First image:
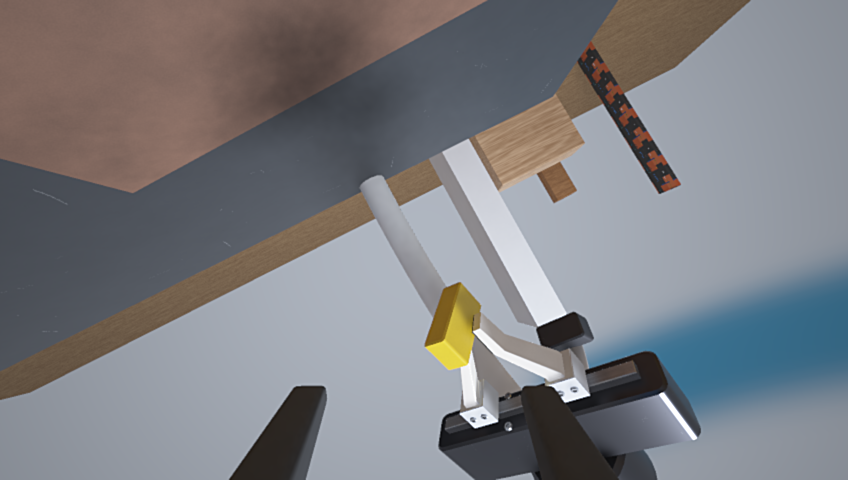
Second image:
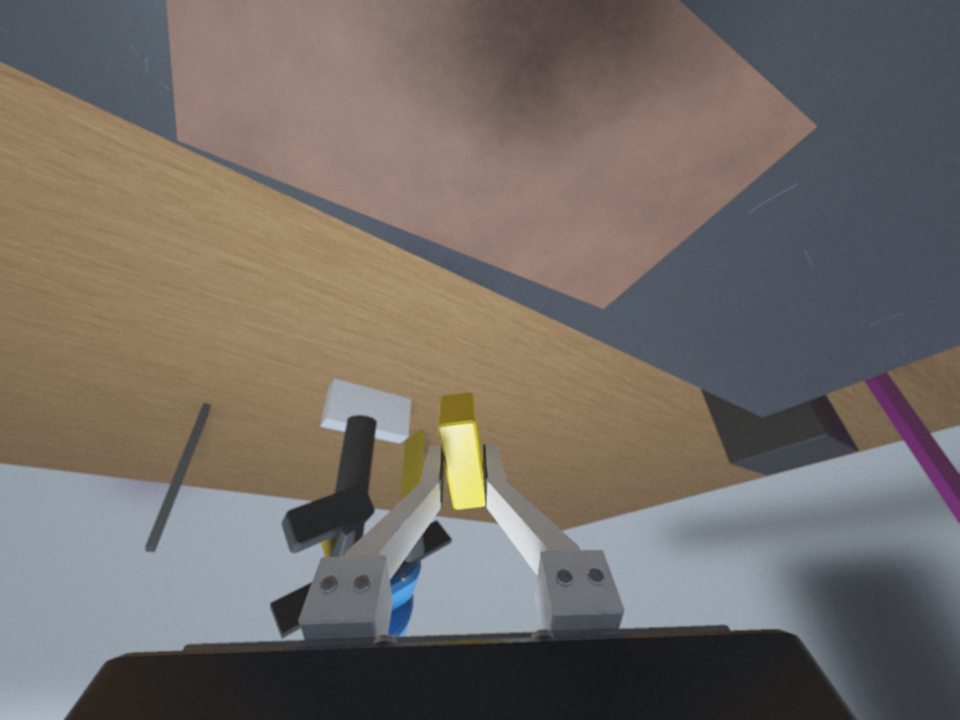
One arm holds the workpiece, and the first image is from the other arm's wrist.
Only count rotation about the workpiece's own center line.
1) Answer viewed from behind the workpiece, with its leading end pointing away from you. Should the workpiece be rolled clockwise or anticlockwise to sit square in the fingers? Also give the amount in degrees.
clockwise, 7.5°
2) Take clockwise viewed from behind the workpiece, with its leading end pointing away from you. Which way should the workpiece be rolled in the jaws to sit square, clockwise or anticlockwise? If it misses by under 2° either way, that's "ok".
clockwise
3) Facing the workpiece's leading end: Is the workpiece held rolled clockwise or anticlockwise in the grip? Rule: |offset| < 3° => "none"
clockwise
